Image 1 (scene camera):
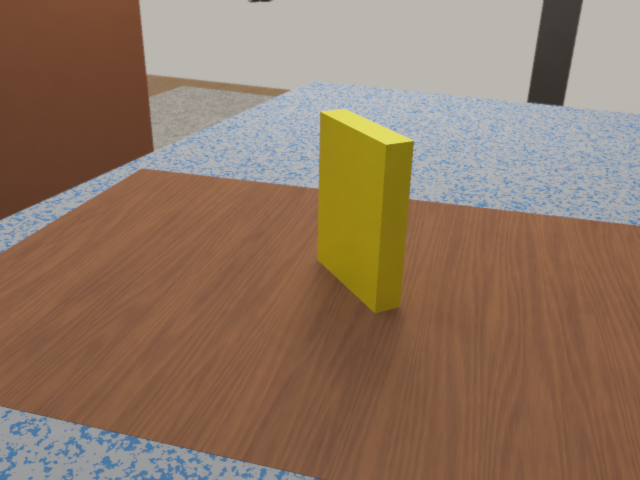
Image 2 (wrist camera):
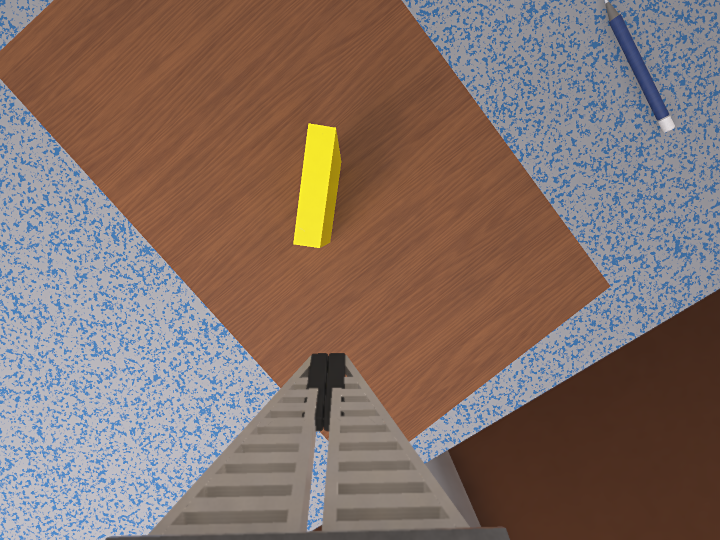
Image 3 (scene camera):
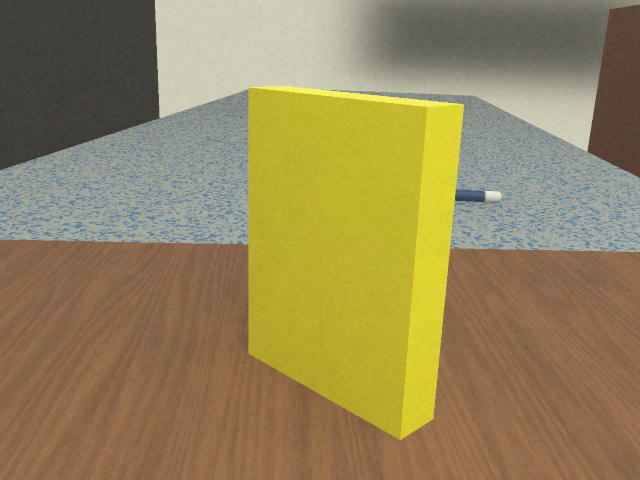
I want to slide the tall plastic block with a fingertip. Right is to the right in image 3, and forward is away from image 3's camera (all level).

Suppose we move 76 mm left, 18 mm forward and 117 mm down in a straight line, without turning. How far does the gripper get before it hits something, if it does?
About 79 mm
